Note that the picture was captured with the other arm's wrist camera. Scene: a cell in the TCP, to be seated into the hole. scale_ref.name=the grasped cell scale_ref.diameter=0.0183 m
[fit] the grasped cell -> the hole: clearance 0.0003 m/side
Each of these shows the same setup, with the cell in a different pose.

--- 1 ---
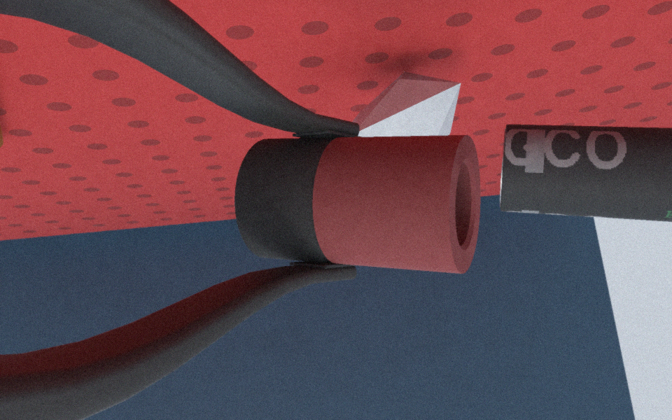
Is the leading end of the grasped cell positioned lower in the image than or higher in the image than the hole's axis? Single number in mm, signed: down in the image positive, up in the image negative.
-8
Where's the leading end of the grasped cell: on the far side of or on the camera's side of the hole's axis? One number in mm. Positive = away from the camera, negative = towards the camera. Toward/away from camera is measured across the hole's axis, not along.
-5

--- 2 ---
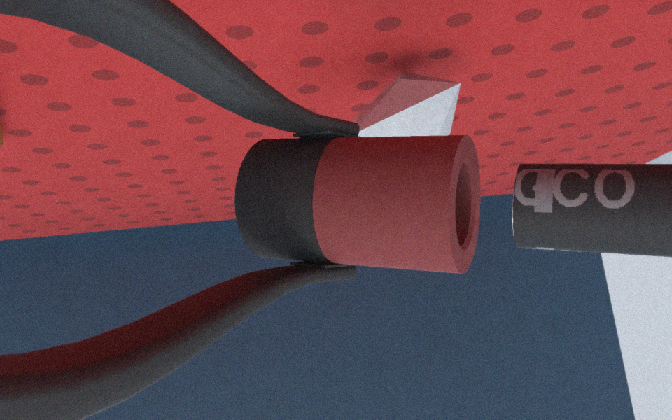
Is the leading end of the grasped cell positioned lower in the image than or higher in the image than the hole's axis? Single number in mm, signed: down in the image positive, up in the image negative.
0
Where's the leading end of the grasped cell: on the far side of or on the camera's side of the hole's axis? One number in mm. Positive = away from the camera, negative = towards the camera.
0

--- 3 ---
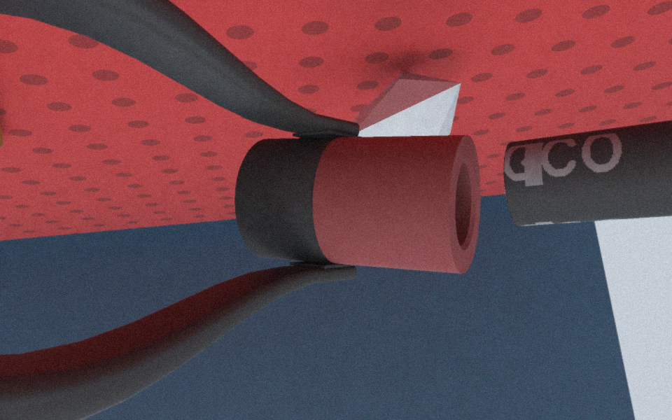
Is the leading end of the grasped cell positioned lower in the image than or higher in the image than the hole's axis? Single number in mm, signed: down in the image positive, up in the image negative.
-5
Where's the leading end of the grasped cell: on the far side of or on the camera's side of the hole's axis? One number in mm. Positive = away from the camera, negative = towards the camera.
-1

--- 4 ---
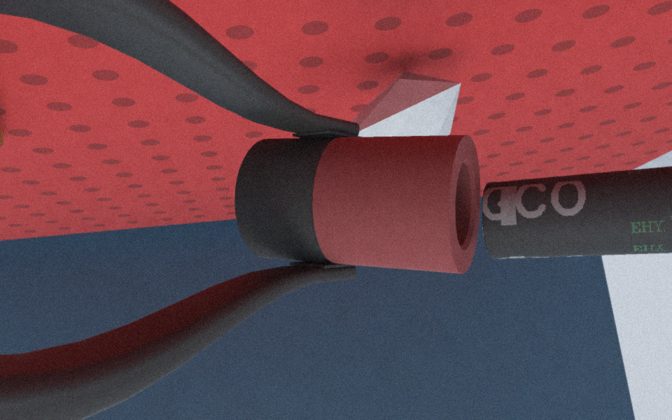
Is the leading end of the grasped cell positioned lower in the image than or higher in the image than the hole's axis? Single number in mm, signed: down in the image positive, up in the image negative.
4
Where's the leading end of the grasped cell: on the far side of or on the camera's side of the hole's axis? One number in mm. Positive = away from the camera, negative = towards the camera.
11

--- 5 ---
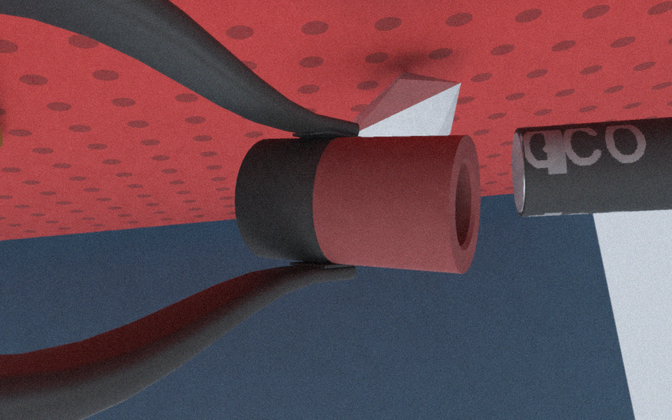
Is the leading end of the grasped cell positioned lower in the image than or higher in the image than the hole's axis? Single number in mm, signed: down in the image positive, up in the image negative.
-7
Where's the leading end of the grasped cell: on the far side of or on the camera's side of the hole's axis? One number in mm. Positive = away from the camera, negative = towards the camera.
-7

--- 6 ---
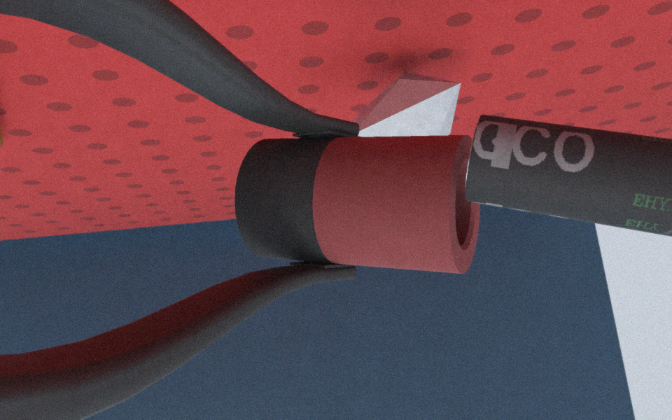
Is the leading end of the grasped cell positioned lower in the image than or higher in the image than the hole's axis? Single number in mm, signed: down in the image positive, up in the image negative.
-10
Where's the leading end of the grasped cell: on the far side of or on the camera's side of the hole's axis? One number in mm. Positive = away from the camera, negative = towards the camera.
-8

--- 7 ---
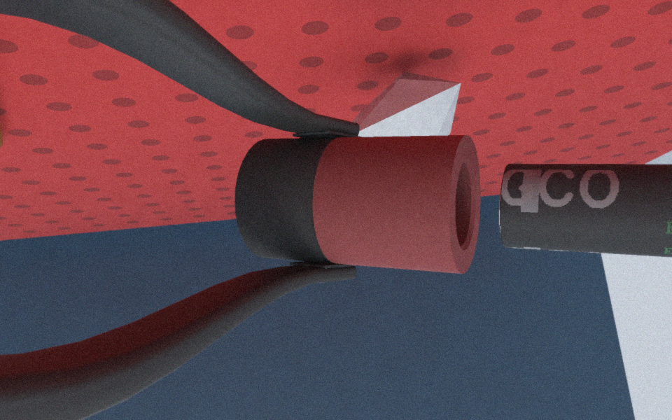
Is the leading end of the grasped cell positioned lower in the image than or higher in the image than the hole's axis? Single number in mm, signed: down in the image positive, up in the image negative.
0
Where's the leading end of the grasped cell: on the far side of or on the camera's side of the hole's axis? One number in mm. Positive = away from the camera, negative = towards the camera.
0

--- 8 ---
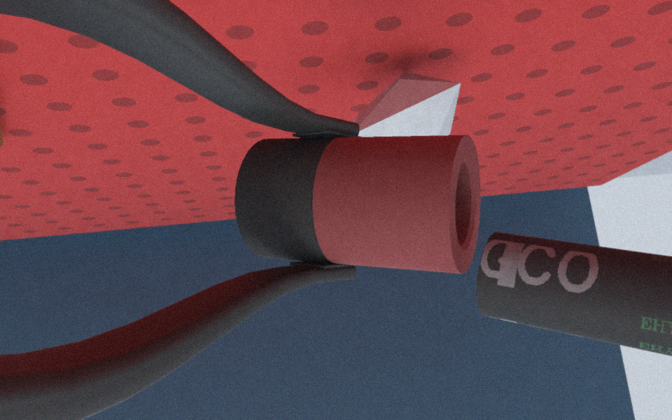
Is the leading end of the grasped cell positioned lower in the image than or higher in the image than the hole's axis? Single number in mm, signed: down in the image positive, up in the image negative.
15
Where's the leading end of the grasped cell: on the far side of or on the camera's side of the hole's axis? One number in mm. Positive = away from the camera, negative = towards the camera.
-3
